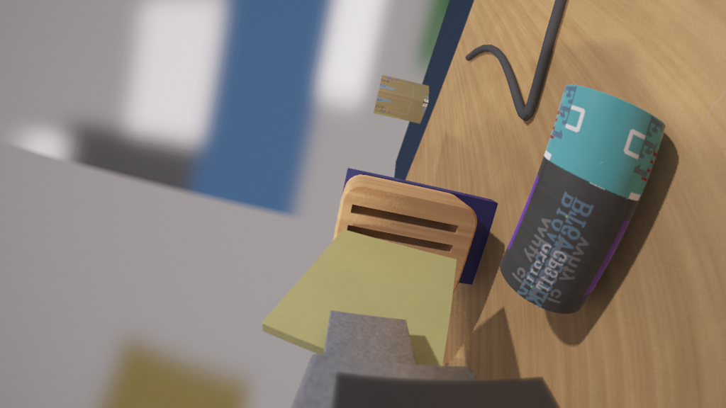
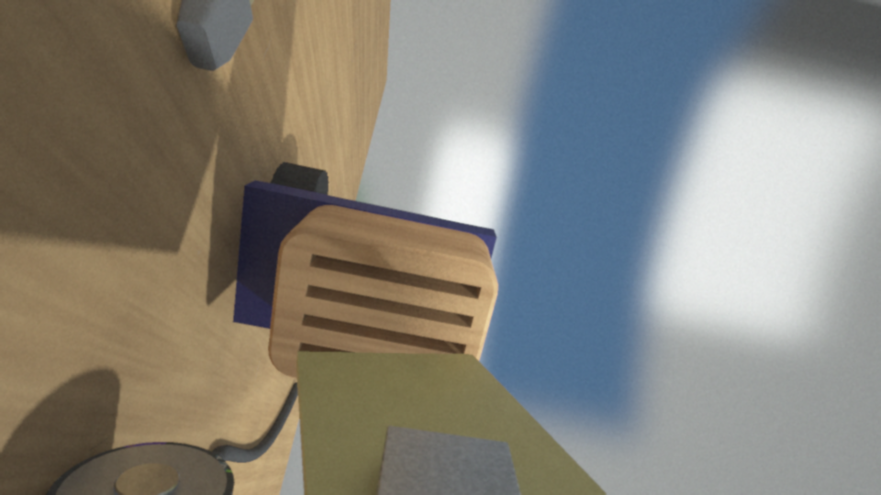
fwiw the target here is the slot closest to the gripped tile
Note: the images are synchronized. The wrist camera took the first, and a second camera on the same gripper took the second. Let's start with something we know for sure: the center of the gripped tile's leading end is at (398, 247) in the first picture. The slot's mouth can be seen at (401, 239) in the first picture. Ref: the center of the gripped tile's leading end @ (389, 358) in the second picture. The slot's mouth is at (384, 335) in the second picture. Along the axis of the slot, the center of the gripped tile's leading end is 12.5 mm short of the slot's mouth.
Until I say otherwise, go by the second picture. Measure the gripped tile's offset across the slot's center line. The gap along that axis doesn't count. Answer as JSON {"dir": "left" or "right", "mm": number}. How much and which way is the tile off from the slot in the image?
{"dir": "right", "mm": 2.8}
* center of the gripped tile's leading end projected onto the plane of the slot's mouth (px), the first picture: (395, 238)
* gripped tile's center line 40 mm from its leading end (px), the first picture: (371, 304)
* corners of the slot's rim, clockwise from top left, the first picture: (347, 224), (453, 245), (450, 252), (346, 233)
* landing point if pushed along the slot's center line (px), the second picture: (393, 337)
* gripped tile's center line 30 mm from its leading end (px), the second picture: (415, 409)
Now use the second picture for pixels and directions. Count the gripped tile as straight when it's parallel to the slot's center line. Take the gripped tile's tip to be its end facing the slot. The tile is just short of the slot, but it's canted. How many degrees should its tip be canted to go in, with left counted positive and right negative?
-16°
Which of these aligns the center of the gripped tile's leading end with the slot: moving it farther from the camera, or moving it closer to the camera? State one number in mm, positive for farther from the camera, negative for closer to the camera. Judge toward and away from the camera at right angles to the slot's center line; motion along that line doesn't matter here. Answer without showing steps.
-0.2
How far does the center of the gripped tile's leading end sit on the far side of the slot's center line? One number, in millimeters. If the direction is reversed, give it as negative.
0.2
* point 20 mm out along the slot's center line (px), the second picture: (376, 371)
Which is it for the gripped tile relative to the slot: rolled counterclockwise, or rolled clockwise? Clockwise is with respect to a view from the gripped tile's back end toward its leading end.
counterclockwise
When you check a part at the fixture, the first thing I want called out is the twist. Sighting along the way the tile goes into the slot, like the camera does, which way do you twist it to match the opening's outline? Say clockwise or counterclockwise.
clockwise
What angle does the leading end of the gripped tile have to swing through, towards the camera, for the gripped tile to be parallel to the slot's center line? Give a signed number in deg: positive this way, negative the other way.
12
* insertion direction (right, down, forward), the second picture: [0.00, -0.32, 0.95]
